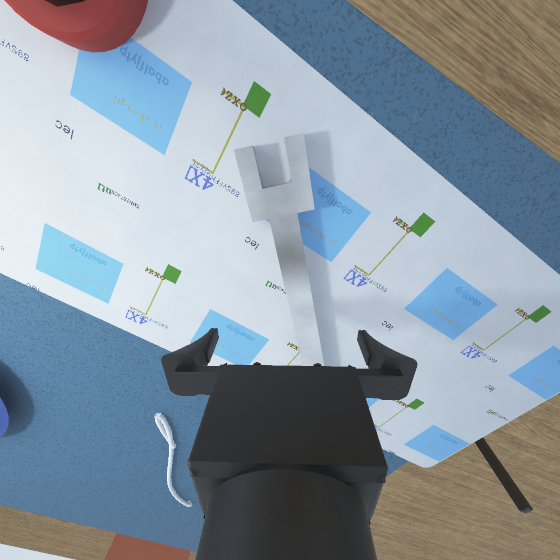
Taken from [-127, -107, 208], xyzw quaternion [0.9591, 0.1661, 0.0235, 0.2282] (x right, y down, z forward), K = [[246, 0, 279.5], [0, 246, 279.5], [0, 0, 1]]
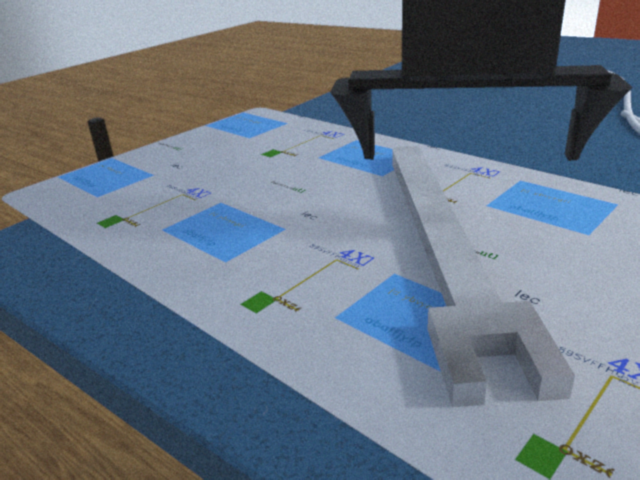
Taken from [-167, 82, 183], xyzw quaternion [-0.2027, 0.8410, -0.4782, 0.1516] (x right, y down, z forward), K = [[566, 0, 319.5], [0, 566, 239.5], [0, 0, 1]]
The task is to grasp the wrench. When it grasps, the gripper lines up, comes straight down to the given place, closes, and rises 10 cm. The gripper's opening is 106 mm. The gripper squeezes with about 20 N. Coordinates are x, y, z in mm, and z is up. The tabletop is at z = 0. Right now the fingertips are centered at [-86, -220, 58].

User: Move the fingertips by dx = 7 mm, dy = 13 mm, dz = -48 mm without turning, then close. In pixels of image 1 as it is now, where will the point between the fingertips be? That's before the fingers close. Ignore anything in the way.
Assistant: [299, 291]

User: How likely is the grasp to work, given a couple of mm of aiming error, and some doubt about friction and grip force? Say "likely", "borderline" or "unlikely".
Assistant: borderline

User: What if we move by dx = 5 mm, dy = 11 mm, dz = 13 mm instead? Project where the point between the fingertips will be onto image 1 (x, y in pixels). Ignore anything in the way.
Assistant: [299, 335]

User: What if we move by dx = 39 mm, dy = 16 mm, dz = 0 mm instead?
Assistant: [343, 332]

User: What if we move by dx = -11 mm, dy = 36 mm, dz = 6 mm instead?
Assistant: [289, 295]

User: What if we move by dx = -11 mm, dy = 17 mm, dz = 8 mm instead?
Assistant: [281, 318]

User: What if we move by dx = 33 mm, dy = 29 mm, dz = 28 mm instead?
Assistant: [352, 343]

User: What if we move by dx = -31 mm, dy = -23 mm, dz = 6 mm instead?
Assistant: [239, 350]
